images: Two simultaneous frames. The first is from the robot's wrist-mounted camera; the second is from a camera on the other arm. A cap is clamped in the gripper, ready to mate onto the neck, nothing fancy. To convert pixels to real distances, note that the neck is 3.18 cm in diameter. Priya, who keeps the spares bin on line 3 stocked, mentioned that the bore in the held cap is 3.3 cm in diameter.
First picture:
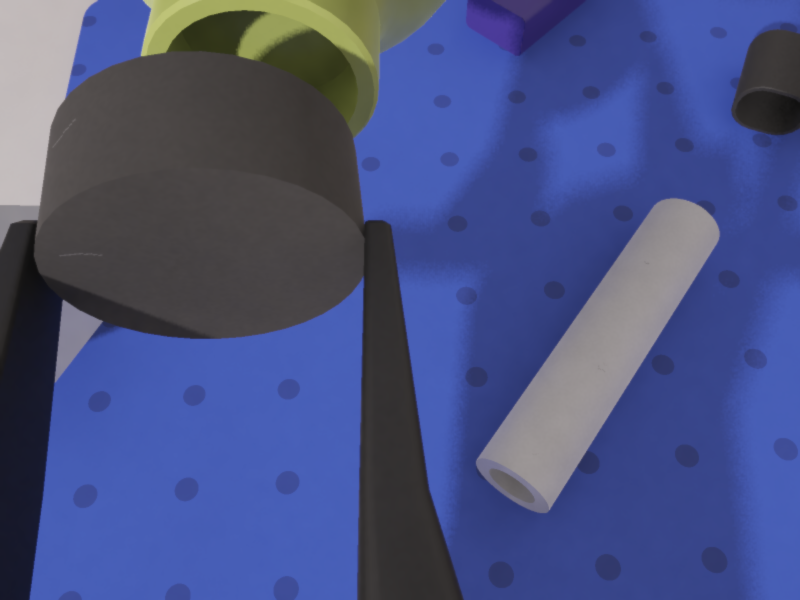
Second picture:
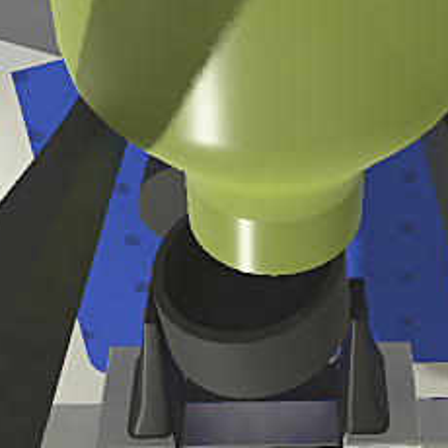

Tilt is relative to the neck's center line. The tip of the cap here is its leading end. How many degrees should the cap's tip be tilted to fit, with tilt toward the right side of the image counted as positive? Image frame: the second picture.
6.9°

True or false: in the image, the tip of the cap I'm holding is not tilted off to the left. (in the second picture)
False

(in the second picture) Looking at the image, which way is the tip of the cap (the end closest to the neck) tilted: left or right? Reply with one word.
left

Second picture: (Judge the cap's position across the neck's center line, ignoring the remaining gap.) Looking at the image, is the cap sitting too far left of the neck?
Yes

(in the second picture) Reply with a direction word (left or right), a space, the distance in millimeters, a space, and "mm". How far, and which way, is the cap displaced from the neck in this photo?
left 5.4 mm

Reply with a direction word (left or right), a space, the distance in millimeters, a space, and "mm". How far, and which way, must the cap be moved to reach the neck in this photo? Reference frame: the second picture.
right 5.4 mm
